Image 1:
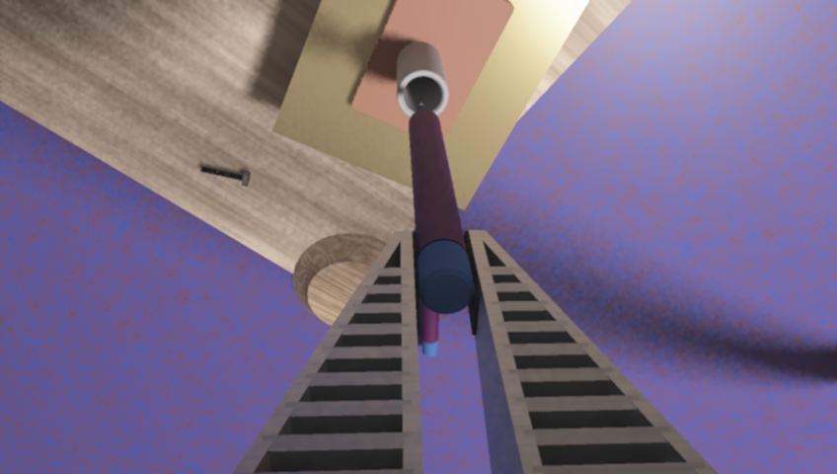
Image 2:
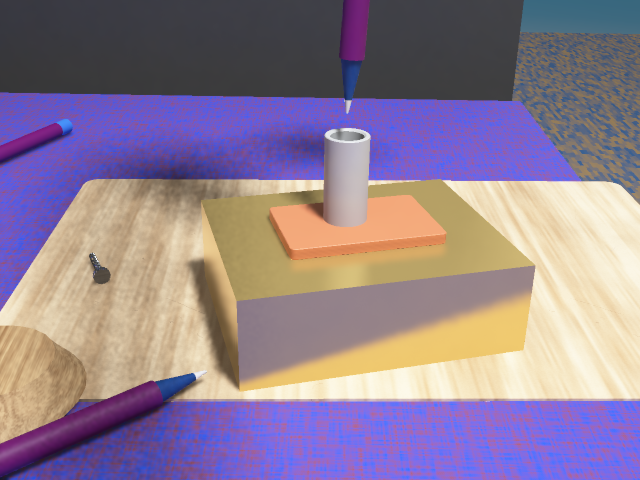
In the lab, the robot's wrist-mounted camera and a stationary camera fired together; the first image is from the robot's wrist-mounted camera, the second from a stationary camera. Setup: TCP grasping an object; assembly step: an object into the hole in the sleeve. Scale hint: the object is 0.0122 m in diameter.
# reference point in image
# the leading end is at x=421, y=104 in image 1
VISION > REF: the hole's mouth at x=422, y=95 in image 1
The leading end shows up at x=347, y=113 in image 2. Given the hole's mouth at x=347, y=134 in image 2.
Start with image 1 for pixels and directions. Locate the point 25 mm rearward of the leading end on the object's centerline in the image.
x=424, y=123
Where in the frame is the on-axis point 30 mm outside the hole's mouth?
x=425, y=122
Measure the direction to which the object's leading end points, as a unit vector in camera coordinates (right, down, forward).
[-0.04, -0.47, 0.88]
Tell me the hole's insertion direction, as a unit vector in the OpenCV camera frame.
[-0.04, -0.54, 0.84]
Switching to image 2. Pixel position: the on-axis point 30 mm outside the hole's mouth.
x=349, y=74
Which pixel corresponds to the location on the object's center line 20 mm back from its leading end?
x=350, y=71
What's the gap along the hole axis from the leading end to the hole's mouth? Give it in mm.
11 mm
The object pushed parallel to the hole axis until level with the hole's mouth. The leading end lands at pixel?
x=346, y=134
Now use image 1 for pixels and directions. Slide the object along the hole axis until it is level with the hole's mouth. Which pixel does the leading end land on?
x=420, y=95
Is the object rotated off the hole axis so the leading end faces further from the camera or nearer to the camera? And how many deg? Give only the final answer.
4° further
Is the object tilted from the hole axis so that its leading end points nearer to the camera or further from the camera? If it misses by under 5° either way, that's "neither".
neither
